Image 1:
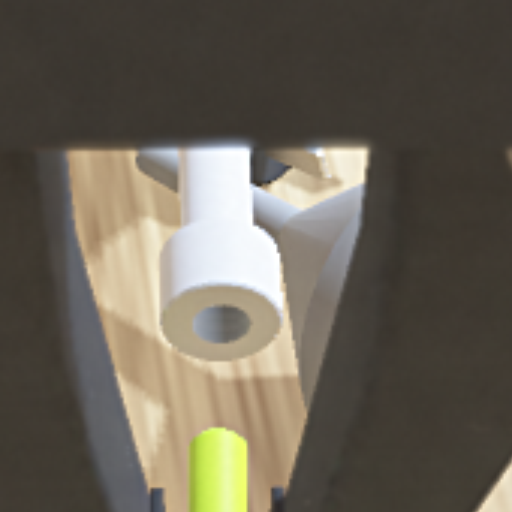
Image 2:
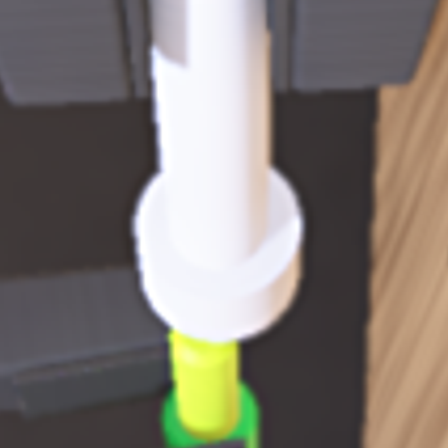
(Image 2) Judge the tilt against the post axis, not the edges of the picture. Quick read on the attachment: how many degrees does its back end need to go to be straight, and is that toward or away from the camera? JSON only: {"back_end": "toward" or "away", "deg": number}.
{"back_end": "toward", "deg": 2}
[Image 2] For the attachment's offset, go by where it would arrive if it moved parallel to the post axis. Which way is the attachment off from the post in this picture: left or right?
right
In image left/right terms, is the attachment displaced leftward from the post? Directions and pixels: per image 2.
No
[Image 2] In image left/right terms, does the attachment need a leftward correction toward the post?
Yes
